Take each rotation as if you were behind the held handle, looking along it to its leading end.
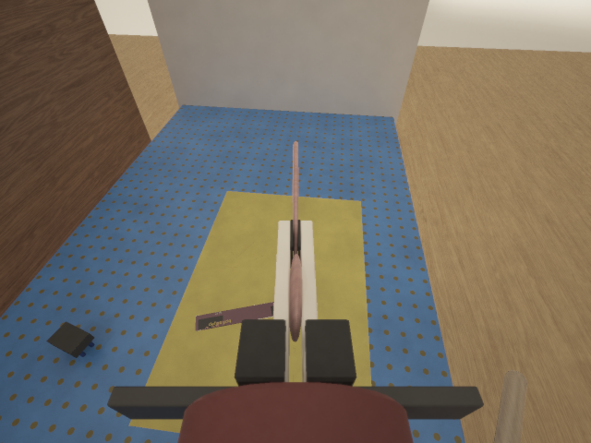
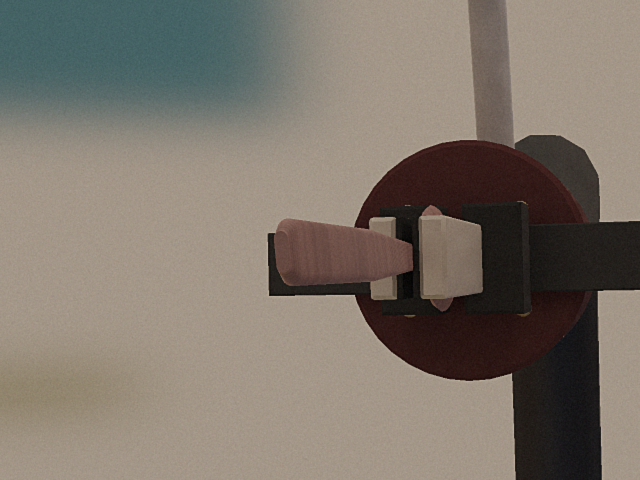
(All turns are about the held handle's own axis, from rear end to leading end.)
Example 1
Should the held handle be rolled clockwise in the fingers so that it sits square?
No
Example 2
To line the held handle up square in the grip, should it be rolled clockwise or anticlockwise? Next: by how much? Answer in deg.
5 degrees anticlockwise
